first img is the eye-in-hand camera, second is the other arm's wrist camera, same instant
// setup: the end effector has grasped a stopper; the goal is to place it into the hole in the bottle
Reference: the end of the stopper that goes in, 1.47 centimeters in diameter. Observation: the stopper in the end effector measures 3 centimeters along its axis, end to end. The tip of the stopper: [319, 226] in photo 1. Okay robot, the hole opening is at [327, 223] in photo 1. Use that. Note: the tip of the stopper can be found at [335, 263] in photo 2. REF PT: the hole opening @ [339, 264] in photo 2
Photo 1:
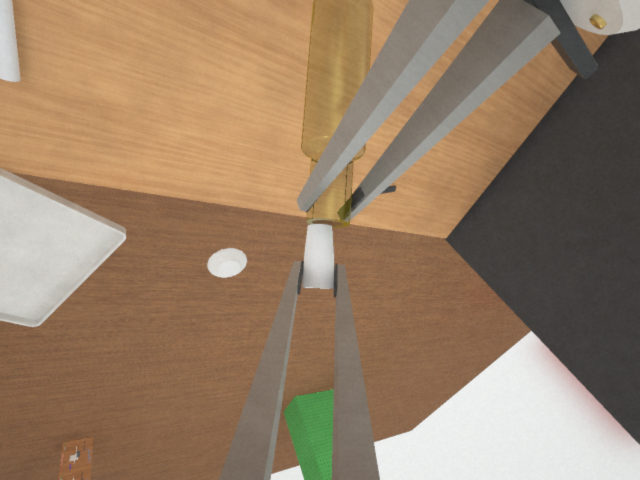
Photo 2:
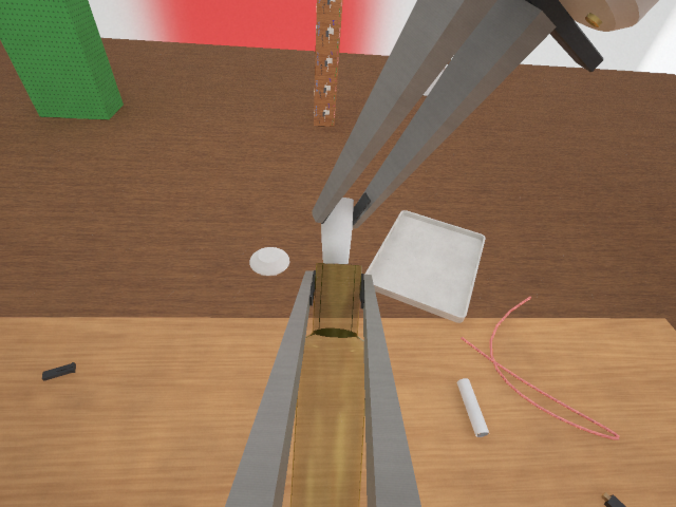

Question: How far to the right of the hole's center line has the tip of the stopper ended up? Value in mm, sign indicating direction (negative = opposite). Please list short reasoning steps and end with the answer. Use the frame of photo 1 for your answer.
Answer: Tip at [319, 226], hole at [327, 223]
Gap along the axis ≈ 0.4 mm
Pushed straight in, it lands at [319, 225]
Its miss has a component of 7.8 px to the left
Scale that way ≈ 2.05 px/mm
Offset = 7.8 / 2.05 = 3.8 mm
Answer: -3.8
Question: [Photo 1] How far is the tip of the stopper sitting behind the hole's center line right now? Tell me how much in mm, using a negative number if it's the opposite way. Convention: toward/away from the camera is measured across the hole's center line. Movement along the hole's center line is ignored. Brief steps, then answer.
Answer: Photo 1: tip at [319, 226], hole at [327, 223]
Photo 2: tip at [335, 263], hole at [339, 264]
Let g be the gap along the axis, d the offset away from photo 1's camera, and s the offset to the right in photo 1
s ≈ -3.8 mm
In photo 1 it looks 1.8 mm out along the axis: 0.98 g + 0.2 d = 1.8
In photo 2 it looks -1.7 mm across the axis (right is positive): -0.63 d - 0.78 s = -1.7
Solving: g = 0.3 mm, d = 7.4 mm
Answer: 7.4
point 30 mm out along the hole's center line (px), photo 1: [323, 286]
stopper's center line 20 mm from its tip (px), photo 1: [318, 266]
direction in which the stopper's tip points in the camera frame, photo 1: [0.03, -0.99, 0.12]
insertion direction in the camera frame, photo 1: [0.07, -0.99, 0.12]
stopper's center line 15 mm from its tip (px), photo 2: [336, 232]
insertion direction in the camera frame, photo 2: [-0.06, 1.00, -0.01]
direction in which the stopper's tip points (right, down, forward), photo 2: [-0.03, 1.00, 0.02]
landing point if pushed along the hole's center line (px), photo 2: [335, 264]
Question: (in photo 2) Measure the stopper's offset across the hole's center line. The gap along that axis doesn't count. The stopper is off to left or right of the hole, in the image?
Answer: Left
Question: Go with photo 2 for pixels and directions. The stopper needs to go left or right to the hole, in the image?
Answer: Right
